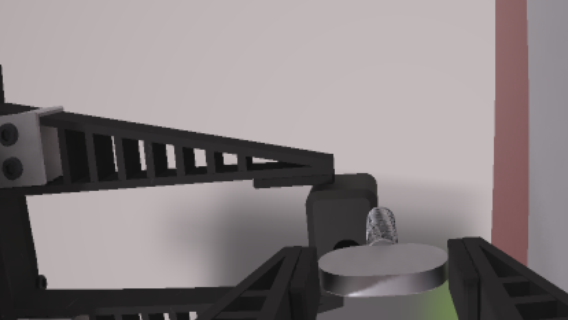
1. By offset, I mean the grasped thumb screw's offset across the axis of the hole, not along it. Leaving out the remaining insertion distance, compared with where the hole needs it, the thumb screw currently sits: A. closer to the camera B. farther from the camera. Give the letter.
A
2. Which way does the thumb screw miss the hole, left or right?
right
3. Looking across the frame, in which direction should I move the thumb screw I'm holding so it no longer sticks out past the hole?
To the left.
